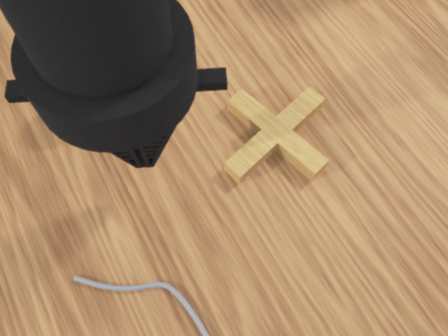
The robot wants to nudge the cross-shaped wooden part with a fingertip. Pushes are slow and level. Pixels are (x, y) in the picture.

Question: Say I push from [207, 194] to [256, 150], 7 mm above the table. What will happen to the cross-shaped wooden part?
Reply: It slides along with almost no turn.
